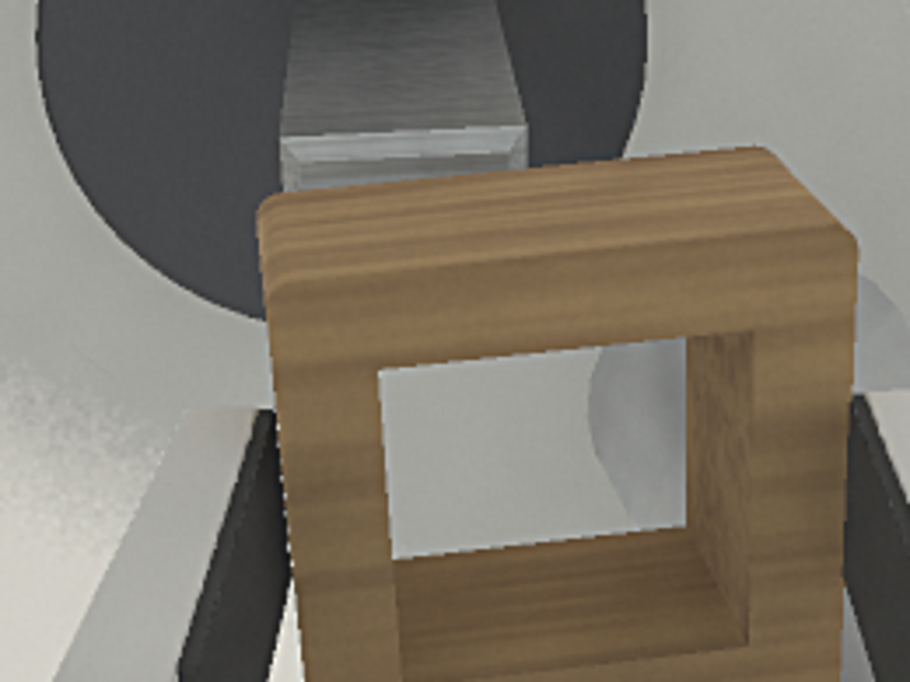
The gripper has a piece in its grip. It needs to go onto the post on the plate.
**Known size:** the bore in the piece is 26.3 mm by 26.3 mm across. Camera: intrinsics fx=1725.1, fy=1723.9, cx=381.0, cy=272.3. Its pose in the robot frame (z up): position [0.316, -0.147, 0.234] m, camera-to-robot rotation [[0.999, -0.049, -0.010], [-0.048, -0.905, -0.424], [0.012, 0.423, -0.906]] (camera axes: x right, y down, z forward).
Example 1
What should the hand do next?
Swing the piece's tail end 5.6 deg left, pivoting on its leading end. Move the piece 9.1 mm left and 3.3 mm to the far side. Then slide it straight on.

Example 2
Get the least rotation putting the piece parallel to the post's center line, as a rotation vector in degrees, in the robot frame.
[2, -5, 0]

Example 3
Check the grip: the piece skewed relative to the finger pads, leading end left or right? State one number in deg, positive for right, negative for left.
-10.4

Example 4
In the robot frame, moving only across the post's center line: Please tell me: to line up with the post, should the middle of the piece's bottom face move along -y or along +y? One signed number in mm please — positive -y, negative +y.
4.0

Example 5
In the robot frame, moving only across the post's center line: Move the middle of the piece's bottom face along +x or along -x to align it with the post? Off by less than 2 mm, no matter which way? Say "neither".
-x

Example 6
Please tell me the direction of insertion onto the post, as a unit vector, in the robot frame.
[0.00, 0.00, -1.00]

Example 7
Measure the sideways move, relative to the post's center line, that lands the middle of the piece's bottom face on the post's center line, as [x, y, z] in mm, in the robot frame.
[-8.8, -4.0, 0.0]

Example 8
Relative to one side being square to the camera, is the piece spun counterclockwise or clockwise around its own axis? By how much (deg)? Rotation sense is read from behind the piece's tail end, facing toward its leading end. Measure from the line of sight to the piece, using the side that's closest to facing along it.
17.5 deg clockwise

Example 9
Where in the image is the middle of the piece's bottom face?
(527, 404)

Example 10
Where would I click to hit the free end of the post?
(408, 252)

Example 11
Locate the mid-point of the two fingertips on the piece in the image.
(559, 488)

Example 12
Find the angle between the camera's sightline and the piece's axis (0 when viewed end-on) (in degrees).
28.9

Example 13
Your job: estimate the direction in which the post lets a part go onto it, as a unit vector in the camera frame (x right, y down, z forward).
[-0.01, -0.42, 0.91]

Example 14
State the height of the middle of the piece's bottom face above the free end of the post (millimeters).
39.7

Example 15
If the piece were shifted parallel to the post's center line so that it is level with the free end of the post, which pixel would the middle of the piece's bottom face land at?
(493, 212)
